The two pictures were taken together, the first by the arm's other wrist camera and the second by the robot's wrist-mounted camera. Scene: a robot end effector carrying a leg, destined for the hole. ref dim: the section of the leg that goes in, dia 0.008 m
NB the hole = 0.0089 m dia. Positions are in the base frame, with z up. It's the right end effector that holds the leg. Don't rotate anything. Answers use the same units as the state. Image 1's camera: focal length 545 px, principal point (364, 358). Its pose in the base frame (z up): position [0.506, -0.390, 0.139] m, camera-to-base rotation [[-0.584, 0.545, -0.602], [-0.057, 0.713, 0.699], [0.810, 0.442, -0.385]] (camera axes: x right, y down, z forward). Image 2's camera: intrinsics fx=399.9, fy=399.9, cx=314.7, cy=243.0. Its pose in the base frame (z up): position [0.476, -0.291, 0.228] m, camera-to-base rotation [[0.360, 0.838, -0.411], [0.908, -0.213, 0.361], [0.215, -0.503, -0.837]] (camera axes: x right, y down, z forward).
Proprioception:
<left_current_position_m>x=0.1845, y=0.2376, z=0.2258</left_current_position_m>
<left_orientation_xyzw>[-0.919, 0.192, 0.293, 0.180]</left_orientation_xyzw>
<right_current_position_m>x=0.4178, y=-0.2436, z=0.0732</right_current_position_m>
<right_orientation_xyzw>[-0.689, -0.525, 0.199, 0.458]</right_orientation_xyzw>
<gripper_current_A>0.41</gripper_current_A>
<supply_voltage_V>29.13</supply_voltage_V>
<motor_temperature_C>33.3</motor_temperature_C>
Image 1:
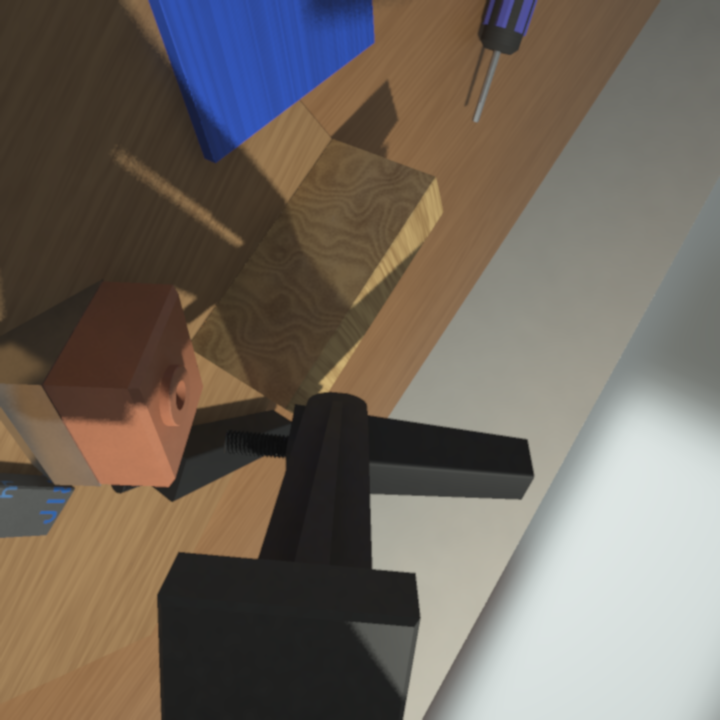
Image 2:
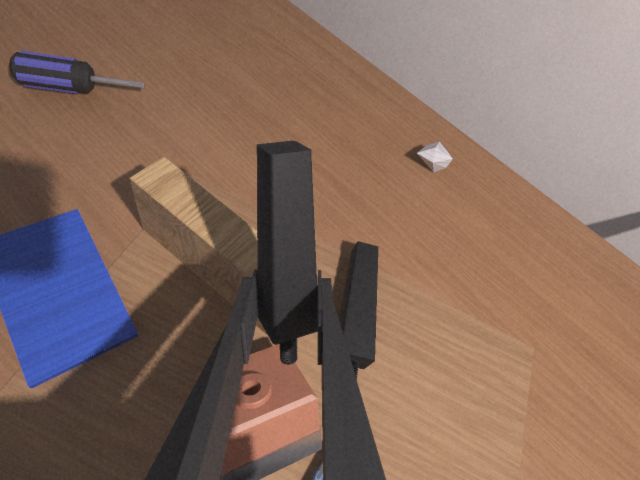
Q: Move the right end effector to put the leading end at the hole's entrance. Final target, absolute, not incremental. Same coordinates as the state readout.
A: x=0.4224, y=-0.2616, z=0.0618
